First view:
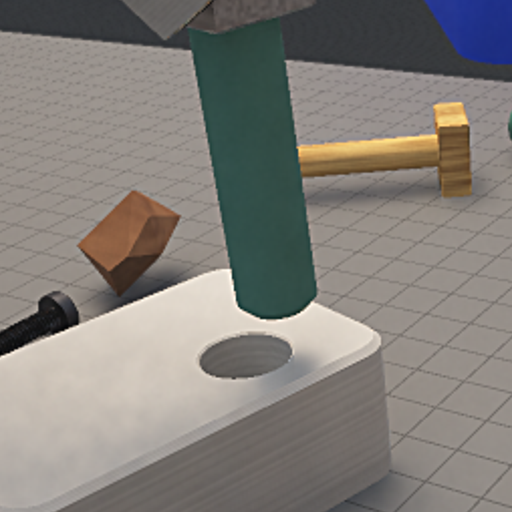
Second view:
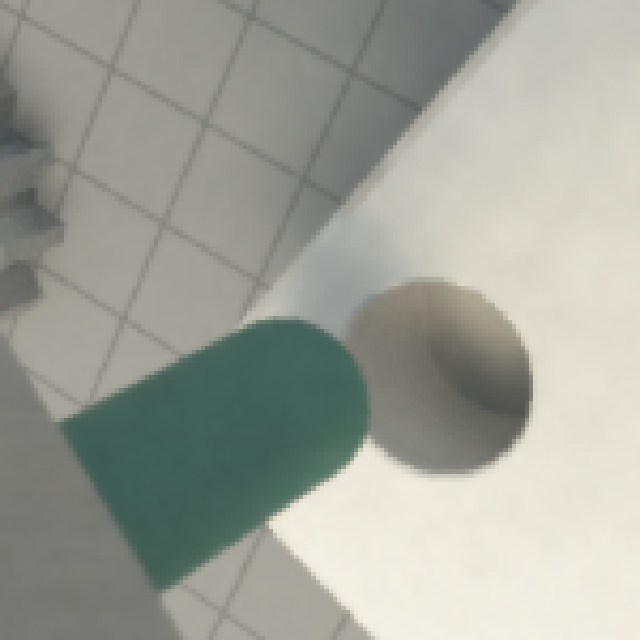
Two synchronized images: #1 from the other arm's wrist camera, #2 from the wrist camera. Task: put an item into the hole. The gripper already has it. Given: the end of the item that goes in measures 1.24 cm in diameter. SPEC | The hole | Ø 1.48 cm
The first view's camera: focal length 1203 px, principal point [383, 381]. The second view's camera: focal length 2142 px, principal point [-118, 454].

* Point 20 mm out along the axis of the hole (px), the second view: [312, 459]
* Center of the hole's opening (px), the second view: [432, 379]
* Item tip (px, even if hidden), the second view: [298, 395]
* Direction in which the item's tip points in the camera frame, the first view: [0.10, 0.86, 0.51]
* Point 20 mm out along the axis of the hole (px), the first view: [227, 237]
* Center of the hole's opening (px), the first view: [245, 354]
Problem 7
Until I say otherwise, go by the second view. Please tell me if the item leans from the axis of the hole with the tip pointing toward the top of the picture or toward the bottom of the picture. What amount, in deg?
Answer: Down, 0.9 deg
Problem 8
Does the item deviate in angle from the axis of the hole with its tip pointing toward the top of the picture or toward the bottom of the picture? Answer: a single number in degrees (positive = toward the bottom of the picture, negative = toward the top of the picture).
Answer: 0.9
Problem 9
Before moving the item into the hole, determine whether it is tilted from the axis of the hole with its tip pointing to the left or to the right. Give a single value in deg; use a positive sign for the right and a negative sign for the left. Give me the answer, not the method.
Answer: -0.8
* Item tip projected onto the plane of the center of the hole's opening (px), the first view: [285, 355]
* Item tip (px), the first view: [278, 306]
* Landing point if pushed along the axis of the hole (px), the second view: [350, 364]
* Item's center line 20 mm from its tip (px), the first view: [259, 183]
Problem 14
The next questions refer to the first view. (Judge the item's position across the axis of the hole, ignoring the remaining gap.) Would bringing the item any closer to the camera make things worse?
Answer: Yes
